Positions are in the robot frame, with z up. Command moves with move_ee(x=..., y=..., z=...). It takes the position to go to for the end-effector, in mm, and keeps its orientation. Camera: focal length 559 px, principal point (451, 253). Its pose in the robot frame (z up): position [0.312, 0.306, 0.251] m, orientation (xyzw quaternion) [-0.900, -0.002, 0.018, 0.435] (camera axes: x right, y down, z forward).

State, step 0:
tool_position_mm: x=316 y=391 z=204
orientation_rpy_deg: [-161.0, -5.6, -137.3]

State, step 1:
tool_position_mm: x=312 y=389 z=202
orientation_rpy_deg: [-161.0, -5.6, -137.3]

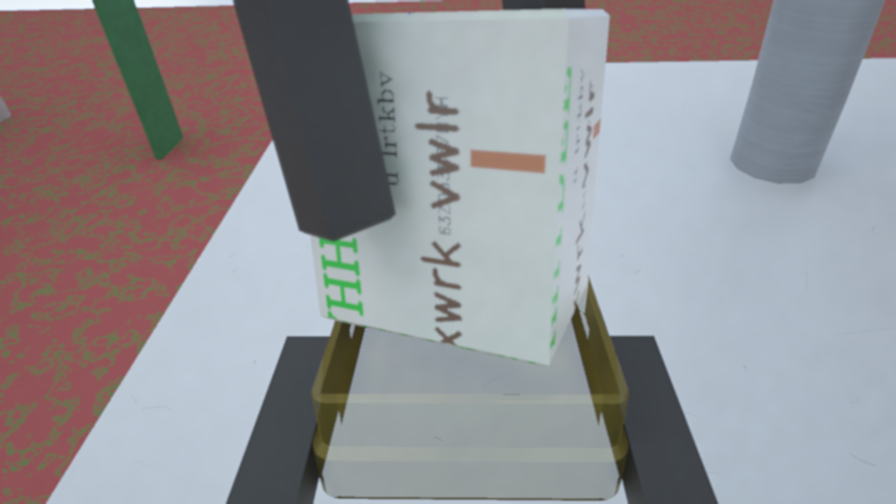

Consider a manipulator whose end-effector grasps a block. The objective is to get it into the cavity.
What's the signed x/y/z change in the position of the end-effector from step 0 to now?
x=-4 y=-2 z=-2
